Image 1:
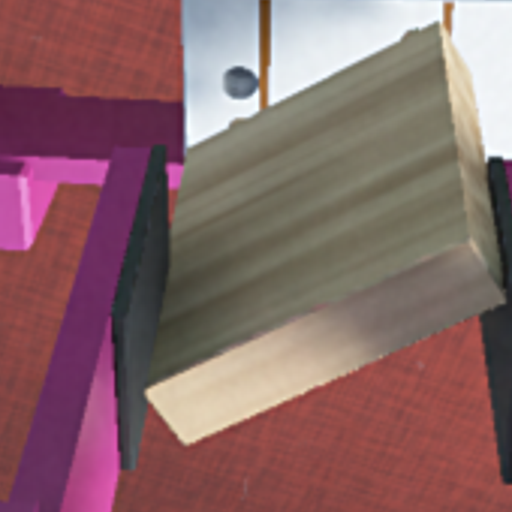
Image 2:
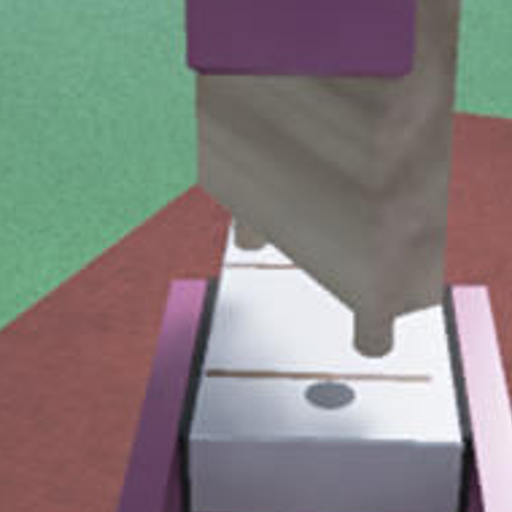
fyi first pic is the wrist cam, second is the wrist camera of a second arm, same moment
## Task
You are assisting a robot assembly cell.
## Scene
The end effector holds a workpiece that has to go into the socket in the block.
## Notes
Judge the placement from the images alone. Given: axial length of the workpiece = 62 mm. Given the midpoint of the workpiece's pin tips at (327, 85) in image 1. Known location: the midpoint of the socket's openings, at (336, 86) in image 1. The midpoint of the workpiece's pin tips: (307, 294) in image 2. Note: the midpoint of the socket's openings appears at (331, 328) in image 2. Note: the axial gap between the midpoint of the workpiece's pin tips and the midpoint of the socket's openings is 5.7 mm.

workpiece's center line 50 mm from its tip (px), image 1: (322, 281)
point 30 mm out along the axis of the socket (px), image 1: (335, 189)
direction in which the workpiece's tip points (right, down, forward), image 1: [0.04, -0.44, 0.90]
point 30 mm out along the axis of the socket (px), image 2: (336, 110)
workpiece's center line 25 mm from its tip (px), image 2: (309, 108)
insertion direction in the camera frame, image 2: [-0.02, 0.92, 0.39]
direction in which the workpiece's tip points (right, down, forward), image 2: [-0.02, 0.92, 0.39]
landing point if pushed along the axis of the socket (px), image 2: (306, 333)
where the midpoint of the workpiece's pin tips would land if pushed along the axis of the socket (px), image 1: (328, 68)
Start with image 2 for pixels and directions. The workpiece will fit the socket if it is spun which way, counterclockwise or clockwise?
clockwise
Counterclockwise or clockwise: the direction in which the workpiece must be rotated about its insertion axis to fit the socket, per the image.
clockwise
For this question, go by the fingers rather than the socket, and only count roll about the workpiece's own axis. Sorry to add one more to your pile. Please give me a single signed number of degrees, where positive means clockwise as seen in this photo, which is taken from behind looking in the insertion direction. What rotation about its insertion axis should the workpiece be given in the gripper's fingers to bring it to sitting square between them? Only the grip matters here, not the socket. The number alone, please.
32
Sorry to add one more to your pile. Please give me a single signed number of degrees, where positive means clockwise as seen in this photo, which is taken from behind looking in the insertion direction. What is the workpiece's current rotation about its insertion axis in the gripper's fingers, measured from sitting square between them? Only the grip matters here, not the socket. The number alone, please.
-32
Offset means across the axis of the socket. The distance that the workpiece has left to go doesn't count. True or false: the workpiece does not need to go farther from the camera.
False
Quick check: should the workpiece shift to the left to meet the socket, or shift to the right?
It should shift to the right.
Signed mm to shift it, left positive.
-3.1 mm
